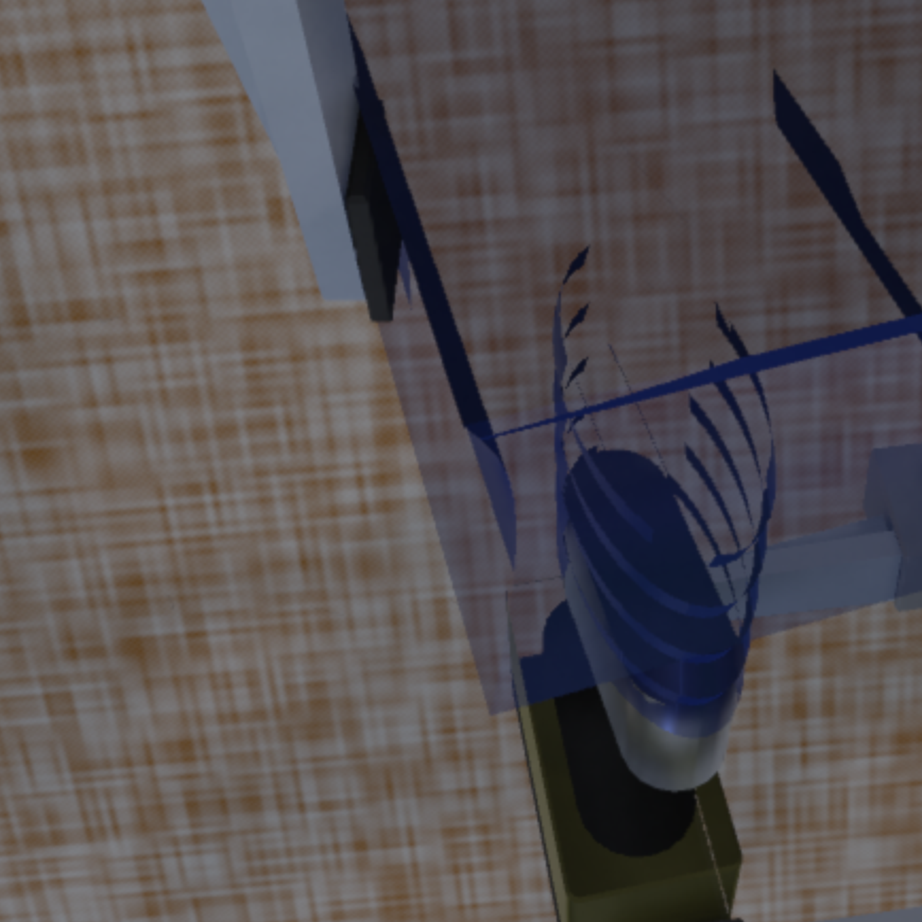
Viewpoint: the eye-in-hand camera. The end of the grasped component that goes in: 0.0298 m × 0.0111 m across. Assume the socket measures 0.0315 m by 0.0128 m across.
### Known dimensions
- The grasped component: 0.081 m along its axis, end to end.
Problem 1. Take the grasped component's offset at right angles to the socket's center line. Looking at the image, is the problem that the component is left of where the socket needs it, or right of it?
It's right of it.
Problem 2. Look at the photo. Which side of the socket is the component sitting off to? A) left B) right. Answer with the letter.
B
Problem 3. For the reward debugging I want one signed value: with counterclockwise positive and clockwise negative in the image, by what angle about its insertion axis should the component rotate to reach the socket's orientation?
-5.6°
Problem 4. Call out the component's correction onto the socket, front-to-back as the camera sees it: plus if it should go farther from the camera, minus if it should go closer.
-1.8 mm
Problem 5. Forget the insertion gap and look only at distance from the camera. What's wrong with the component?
Too far from the camera.
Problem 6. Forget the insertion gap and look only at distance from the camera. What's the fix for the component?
Move it toward the camera.
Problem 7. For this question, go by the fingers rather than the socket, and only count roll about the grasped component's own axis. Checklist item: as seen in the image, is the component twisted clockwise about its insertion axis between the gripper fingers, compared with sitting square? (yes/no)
No
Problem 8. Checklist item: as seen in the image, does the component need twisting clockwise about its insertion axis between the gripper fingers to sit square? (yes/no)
Yes
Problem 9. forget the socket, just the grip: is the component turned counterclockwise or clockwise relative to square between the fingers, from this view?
counterclockwise
